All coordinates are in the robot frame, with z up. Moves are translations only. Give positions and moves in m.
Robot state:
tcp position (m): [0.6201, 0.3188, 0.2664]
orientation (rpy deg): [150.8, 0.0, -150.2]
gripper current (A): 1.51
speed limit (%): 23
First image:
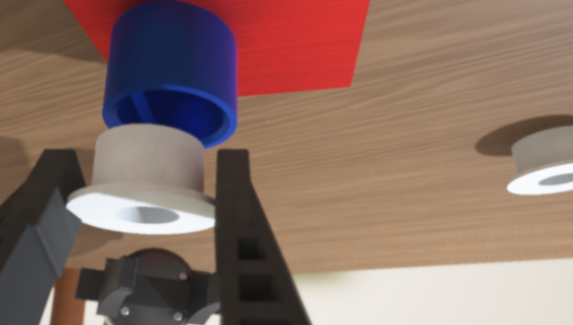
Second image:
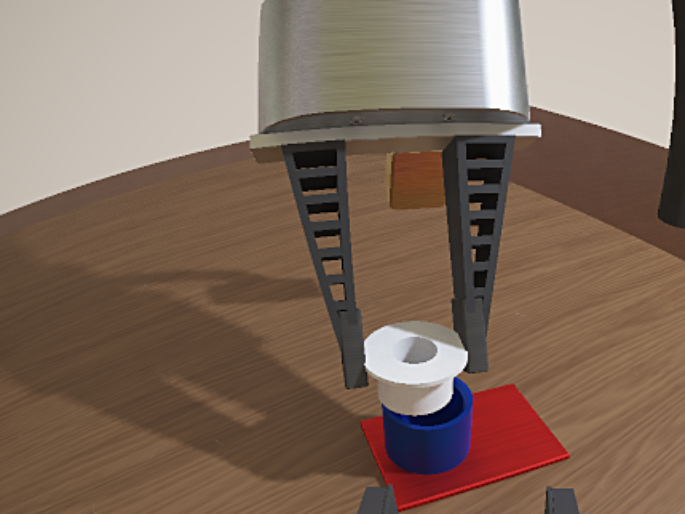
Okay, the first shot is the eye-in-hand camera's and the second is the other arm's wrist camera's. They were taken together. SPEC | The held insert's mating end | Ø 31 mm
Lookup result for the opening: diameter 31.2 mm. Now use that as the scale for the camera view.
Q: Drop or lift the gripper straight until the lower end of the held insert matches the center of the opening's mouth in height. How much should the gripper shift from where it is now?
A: [0.0000, 0.0000, -0.0074]
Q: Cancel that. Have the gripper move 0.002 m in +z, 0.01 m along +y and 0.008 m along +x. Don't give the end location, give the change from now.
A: [0.0080, 0.0100, 0.0020]
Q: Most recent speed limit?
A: 23%
